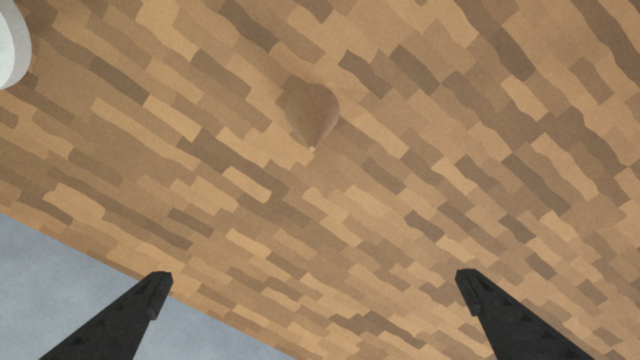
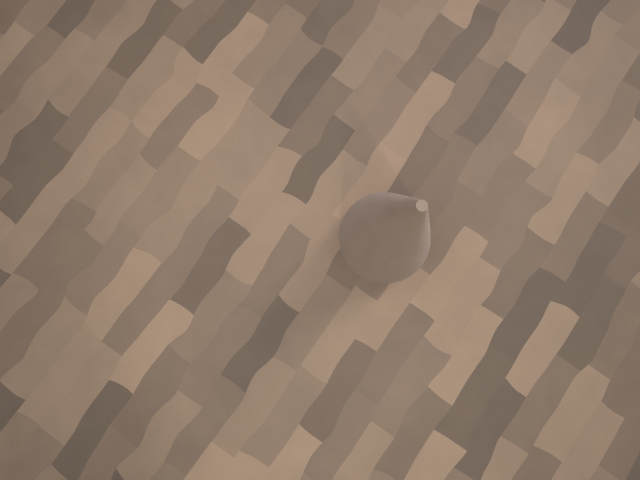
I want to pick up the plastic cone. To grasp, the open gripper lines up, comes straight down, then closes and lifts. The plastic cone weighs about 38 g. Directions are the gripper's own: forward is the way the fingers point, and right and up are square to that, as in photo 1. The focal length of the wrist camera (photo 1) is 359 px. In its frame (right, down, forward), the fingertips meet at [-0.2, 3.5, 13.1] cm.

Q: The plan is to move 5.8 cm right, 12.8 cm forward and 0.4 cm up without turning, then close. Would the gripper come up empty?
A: Yes.

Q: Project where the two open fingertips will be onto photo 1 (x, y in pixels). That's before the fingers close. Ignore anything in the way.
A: [324, 134] and [476, 133]

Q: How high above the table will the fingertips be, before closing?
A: 5.3 cm
